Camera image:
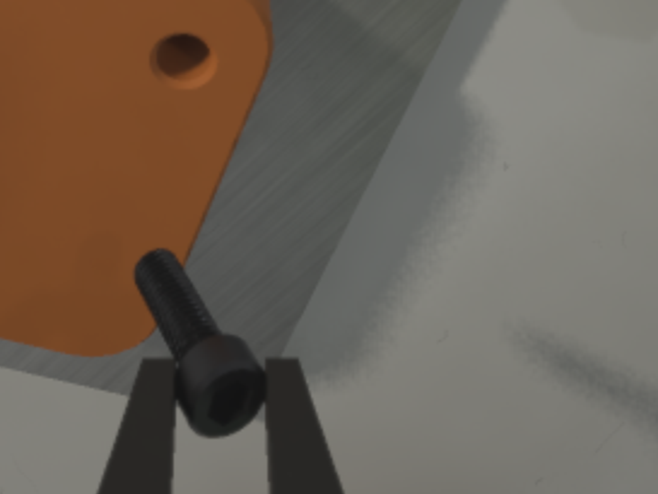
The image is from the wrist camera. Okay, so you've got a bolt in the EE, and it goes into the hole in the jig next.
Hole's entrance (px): (183, 61)
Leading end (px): (154, 268)
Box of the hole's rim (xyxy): [155, 37, 211, 84]
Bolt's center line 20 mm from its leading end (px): (218, 382)
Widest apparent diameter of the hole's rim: 55 px
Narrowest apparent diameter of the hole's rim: 46 px
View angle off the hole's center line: 33.9 degrees

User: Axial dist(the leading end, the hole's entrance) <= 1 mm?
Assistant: No
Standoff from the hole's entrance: 16.9 mm
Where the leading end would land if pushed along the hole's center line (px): (162, 176)

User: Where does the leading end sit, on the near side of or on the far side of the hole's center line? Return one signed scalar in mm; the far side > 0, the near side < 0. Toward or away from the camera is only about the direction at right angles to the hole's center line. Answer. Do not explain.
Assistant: 19.6

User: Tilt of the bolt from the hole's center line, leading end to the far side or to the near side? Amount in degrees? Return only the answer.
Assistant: Far side, 10.4 degrees

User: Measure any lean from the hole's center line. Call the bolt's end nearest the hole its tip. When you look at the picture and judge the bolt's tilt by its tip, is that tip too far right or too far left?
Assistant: The tip is too far left.

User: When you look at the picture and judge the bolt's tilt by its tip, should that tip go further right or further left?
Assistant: The tip should go further right.

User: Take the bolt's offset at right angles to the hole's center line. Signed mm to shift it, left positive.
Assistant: -1.6 mm
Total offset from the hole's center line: 19.7 mm
